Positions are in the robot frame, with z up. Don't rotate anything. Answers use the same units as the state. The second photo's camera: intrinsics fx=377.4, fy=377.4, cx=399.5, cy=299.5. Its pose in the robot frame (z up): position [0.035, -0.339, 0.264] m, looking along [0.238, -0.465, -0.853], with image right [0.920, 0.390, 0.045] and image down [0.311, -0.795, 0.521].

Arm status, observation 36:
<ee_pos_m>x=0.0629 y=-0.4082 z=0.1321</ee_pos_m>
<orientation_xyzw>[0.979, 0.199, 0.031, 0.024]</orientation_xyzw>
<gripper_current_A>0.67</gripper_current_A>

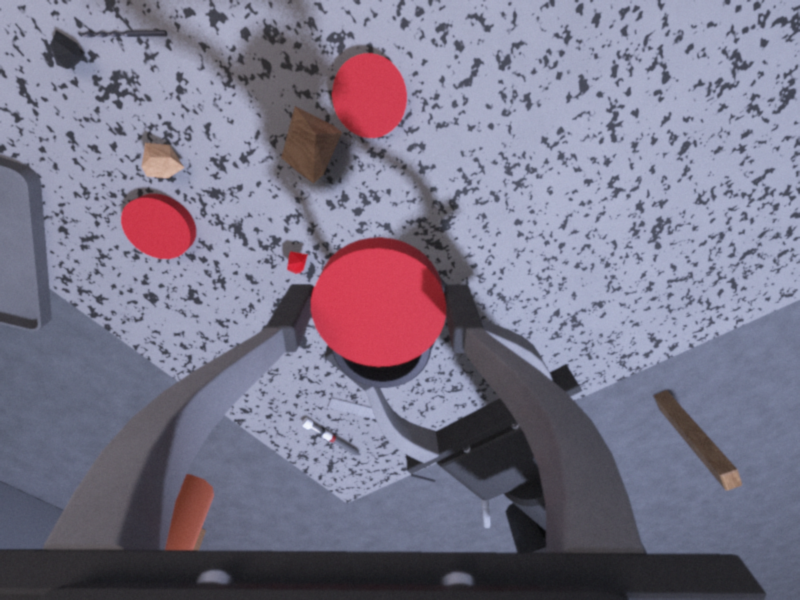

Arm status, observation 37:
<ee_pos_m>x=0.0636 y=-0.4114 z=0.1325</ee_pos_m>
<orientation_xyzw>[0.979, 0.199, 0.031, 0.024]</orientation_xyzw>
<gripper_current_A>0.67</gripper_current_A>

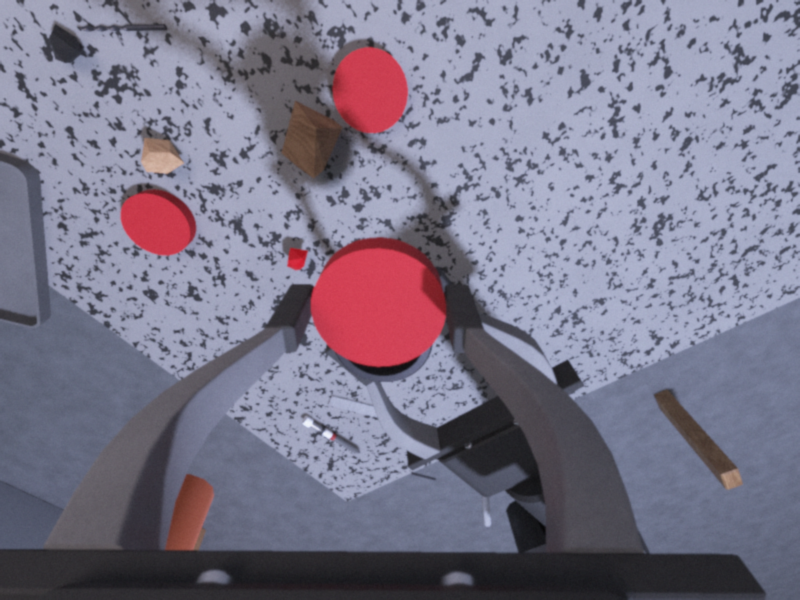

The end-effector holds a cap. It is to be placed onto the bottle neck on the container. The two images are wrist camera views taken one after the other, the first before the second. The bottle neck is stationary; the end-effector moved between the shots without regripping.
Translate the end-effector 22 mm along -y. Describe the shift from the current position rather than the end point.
x=0.0000 y=-0.0220 z=0.0000
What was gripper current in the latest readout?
0.67 A
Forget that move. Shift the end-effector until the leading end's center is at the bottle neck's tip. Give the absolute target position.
x=0.0724 y=-0.4319 z=0.1333
